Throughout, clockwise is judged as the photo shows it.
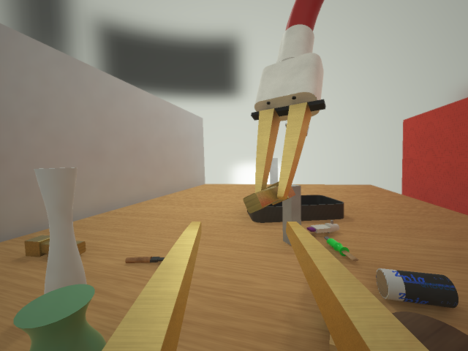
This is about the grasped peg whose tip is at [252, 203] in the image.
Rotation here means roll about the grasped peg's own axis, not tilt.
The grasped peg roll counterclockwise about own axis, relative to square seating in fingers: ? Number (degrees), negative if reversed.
27

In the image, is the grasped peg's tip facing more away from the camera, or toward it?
toward
